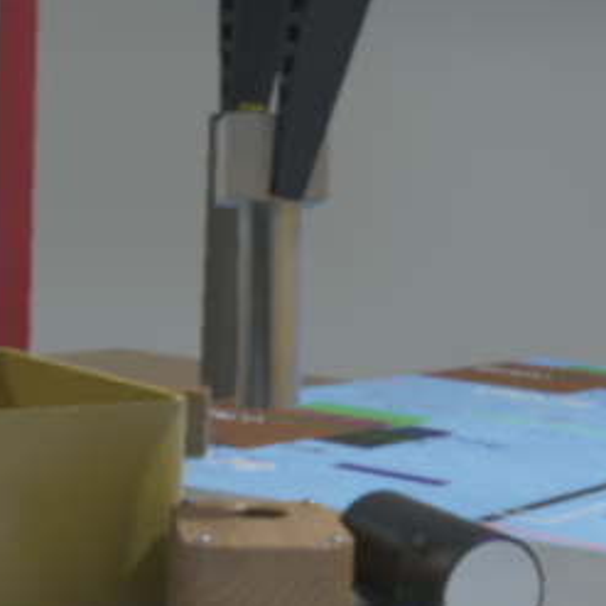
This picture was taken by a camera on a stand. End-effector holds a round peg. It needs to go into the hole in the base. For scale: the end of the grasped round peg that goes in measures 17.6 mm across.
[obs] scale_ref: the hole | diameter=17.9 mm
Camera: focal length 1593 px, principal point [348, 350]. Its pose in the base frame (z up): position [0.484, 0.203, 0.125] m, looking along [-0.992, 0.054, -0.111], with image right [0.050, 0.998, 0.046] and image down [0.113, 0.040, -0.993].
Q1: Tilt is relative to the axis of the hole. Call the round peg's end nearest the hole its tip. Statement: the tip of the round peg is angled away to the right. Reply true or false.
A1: true

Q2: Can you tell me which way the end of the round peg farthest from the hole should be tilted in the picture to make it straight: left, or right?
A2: Right

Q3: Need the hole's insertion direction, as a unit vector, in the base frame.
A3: [0.00, 0.00, -1.00]

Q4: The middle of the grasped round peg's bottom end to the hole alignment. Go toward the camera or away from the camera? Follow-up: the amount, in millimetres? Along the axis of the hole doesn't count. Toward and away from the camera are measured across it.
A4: Unclear from this view: somewhere between 9.0 mm toward and 5.0 mm away. A closer look or another angle would help.

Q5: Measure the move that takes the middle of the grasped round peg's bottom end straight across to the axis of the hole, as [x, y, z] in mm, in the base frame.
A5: [-0.7, -2.4, 0.0]

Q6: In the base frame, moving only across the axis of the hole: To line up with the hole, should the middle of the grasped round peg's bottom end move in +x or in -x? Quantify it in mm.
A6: Hard to tell from this view: somewhere between 8.0 mm -x and 6.0 mm +x. A closer look or another angle would help.

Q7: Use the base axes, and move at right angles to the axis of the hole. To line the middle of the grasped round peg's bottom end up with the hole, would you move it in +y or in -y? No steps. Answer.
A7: -y

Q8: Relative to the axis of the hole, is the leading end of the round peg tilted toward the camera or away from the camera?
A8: toward

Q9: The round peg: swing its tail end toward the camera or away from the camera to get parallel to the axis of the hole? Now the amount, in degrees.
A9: 5.9° toward

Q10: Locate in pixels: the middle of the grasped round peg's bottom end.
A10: [268, 408]

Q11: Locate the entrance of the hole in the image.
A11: [255, 511]

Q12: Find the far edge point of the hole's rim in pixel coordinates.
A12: [255, 505]

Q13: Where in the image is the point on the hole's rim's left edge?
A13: [223, 510]

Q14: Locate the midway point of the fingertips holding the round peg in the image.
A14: [259, 191]

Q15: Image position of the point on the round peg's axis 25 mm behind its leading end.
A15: [269, 318]

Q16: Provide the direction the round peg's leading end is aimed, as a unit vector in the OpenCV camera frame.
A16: [-0.01, 1.00, 0.01]

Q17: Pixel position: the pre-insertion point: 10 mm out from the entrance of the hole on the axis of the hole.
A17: [256, 476]

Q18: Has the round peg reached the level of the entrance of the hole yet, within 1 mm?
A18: no

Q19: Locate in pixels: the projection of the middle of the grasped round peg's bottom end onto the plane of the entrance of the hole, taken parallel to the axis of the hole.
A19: [264, 512]
